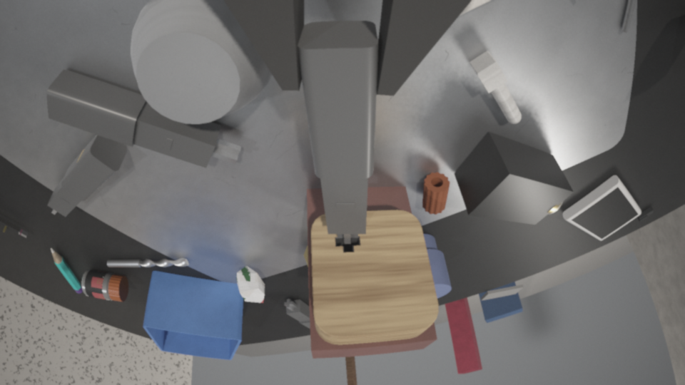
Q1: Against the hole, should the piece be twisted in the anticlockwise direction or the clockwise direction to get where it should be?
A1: anticlockwise
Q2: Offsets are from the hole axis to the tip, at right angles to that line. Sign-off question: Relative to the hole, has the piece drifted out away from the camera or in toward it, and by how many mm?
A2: Out away from the camera, 2.0 mm
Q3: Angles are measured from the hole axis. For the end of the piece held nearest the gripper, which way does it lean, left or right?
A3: left
